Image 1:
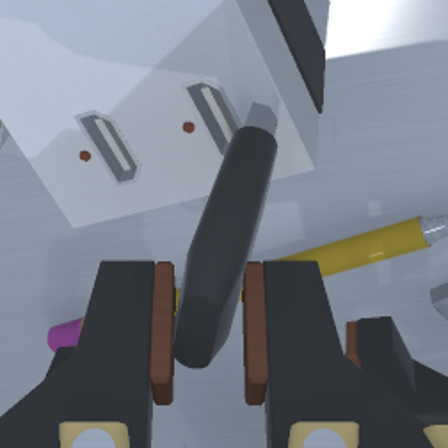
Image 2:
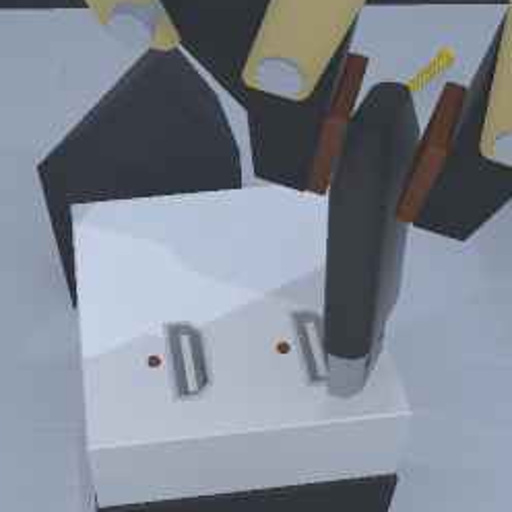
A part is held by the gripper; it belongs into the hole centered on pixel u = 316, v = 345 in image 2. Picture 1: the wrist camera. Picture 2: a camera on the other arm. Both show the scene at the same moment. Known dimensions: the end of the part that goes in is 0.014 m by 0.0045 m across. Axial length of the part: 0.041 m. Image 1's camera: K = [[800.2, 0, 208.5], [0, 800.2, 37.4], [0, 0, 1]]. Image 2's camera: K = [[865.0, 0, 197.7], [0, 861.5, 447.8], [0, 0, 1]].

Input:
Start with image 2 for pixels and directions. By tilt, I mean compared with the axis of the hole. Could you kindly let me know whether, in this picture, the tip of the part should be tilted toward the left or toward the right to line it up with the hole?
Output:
The tip should be tilted toward the left.
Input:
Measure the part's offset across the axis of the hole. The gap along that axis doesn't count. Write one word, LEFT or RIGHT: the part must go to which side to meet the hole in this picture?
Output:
LEFT
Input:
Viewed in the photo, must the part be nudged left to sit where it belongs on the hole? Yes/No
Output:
Yes
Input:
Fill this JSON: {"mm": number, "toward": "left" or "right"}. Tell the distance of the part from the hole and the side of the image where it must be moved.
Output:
{"mm": 6.4, "toward": "left"}
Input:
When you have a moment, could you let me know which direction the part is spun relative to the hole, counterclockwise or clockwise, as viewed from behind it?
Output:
Clockwise
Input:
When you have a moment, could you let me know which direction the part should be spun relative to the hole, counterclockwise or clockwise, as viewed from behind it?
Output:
Counterclockwise
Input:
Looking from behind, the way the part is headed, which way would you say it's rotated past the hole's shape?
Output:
Clockwise.
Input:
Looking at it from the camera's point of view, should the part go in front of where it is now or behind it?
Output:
behind
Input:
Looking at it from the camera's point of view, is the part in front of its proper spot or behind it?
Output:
front
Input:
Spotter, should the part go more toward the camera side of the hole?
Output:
No
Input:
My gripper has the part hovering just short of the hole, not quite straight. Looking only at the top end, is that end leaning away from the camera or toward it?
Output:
Away from the camera.
